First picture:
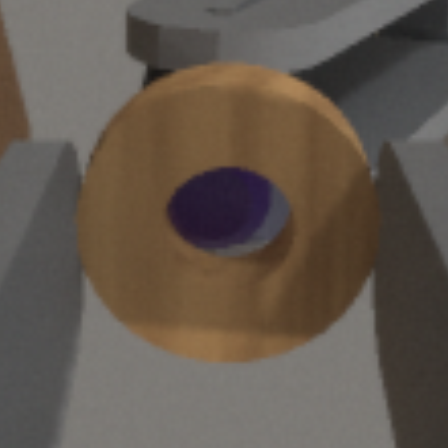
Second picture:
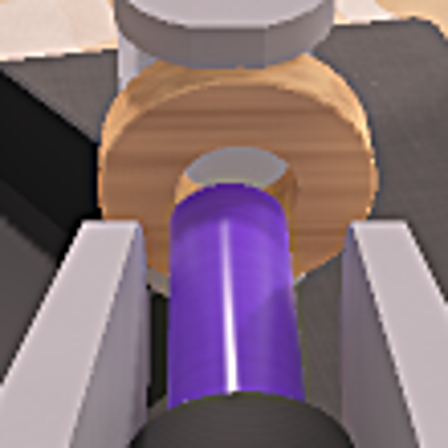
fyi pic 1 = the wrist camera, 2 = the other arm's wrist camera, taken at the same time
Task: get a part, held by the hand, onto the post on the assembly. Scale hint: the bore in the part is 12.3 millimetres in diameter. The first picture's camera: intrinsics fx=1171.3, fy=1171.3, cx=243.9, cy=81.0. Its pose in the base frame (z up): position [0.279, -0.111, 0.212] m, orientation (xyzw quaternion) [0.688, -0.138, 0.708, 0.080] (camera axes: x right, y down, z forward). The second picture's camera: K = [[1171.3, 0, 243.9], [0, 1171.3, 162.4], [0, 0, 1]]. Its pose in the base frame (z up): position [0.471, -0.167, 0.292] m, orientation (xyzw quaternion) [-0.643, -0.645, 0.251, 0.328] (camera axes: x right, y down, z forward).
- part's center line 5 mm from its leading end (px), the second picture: (235, 161)
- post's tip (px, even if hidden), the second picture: (227, 213)
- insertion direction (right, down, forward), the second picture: [0.04, 0.64, -0.77]
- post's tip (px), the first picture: (212, 204)
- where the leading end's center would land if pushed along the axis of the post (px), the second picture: (238, 202)
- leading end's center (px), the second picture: (237, 193)
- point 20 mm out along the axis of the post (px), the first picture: (209, 302)

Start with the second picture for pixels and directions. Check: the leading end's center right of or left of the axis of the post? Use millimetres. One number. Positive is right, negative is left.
1

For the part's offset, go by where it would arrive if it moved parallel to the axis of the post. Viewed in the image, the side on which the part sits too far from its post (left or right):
Right
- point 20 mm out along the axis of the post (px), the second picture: (221, 95)
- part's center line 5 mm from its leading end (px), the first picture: (228, 220)

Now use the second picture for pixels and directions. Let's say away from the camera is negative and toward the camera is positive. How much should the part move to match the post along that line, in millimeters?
-1 mm

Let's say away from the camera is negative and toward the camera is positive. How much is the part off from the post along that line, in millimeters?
+1 mm
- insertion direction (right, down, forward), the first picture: [-0.01, -0.31, 0.95]
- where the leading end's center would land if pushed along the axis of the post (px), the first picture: (228, 193)
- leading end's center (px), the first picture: (228, 199)
